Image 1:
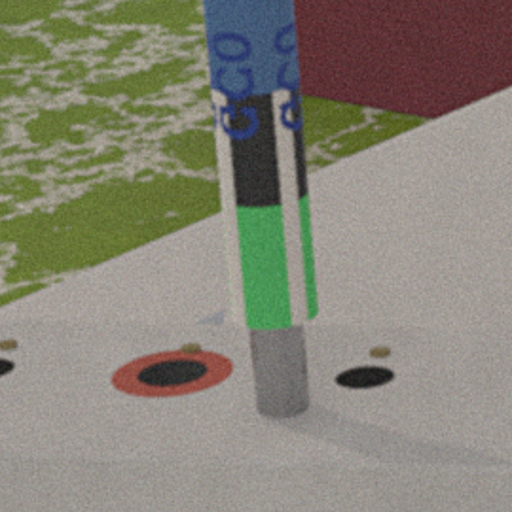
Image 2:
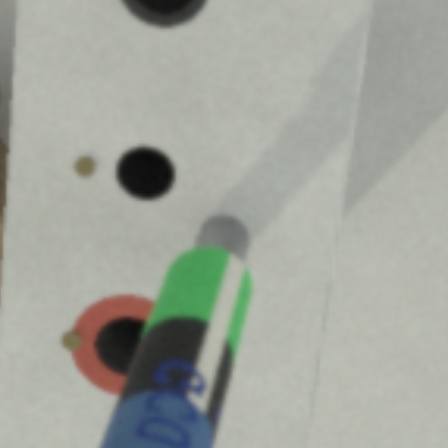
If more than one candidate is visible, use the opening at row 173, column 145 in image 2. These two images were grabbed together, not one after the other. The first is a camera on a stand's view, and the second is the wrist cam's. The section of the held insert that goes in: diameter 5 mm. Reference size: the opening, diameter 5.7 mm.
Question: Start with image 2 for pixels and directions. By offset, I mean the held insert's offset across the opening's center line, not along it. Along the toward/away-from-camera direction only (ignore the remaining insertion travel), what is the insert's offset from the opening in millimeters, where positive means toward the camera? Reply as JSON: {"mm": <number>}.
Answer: {"mm": -4.0}
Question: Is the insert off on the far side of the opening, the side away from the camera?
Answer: Yes
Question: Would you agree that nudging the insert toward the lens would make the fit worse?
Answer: No
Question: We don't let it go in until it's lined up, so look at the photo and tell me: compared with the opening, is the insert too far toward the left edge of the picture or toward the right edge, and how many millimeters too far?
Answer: Toward the right edge, 8.9 mm
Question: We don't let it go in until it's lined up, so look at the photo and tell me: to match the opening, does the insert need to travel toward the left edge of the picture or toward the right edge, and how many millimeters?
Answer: Toward the left edge, 8.9 mm
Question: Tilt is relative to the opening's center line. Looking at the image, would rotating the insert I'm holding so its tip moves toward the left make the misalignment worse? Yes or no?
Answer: No
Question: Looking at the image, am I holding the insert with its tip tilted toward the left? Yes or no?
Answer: No
